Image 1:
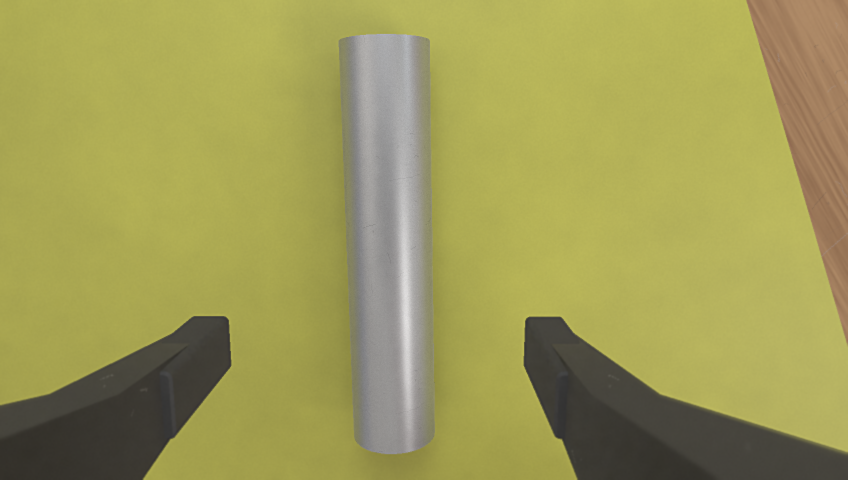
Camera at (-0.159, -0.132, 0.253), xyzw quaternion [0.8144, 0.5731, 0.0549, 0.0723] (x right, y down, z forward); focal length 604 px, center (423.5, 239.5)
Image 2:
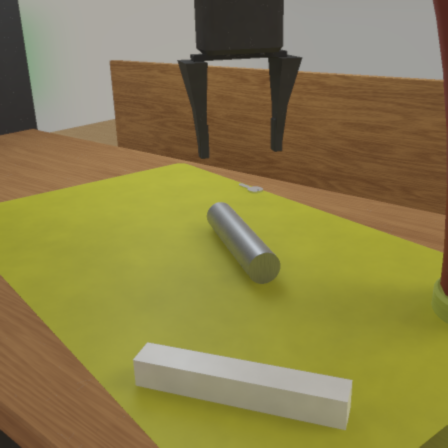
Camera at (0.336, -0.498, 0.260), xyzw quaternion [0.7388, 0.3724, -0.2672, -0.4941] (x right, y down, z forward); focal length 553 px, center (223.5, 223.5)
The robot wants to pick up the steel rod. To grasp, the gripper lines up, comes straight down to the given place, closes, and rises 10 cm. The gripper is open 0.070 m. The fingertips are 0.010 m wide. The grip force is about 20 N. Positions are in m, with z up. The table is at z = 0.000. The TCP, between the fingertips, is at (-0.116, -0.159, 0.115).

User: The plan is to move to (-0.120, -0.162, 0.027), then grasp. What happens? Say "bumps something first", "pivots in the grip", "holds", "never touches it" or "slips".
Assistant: slips

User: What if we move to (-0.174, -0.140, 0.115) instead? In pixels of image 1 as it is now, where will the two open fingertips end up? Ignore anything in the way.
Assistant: (205, 77) and (523, 79)

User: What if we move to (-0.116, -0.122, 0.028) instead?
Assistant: (393, 230) and (579, 230)

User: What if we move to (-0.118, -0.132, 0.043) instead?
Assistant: (361, 241) and (558, 241)
